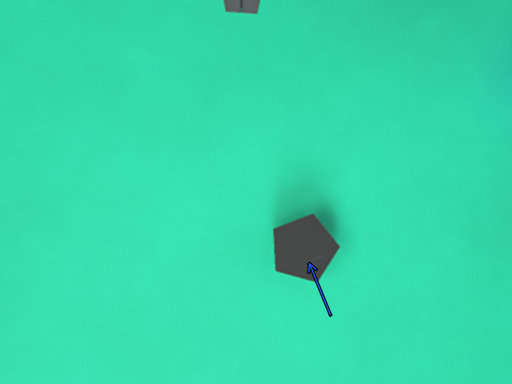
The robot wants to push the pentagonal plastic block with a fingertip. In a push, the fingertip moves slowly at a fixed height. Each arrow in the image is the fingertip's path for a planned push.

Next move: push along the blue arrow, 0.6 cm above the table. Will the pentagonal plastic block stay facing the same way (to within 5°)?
Yes.
